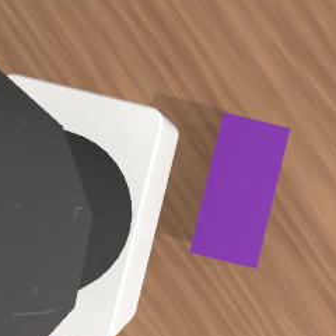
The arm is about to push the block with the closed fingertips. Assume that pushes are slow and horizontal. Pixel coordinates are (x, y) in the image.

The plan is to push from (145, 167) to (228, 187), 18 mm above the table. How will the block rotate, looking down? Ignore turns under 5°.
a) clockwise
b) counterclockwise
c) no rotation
c
